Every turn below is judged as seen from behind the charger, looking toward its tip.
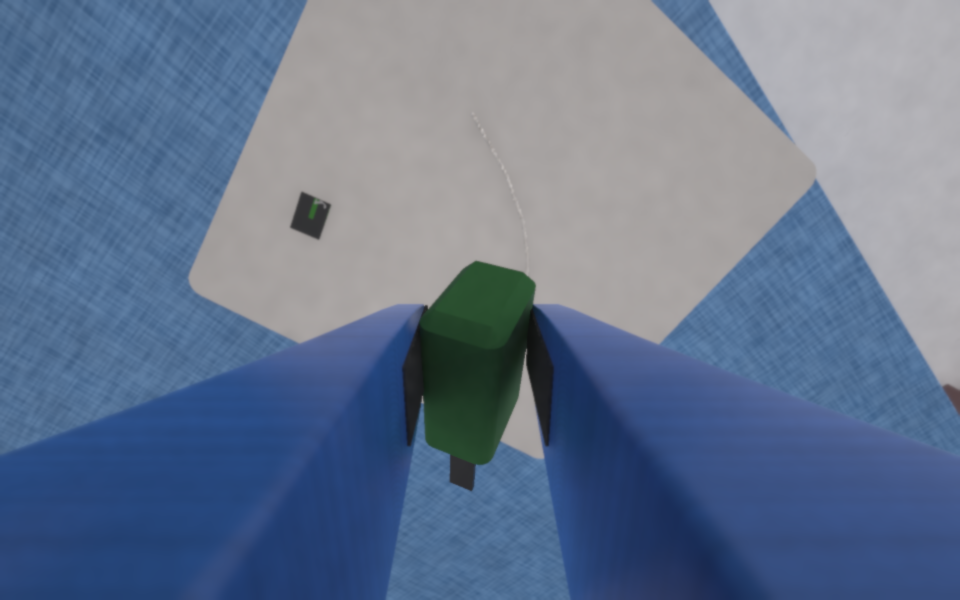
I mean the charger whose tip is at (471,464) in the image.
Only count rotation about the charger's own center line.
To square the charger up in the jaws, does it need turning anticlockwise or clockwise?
Anticlockwise
